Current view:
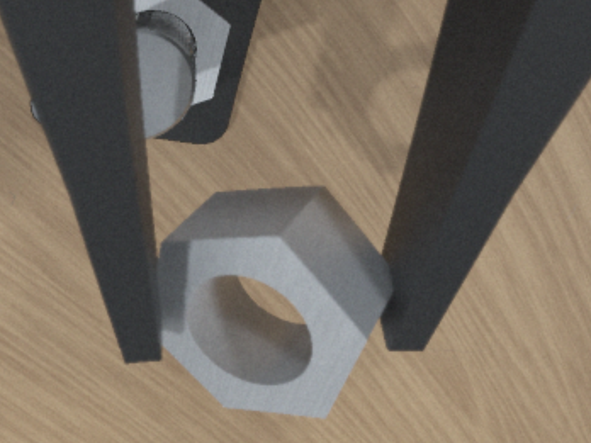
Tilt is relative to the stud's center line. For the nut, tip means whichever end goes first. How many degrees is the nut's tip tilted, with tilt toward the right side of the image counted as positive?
30°
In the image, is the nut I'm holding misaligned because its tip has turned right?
Yes
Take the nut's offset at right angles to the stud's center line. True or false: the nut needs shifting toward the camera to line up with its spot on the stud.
True
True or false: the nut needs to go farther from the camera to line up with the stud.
False
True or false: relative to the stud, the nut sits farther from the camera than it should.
True
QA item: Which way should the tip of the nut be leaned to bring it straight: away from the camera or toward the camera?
The tip should be leaned 6° away from the camera.
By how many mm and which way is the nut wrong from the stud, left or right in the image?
25.6 mm right
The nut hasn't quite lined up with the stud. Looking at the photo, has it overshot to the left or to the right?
It has overshot to the right.
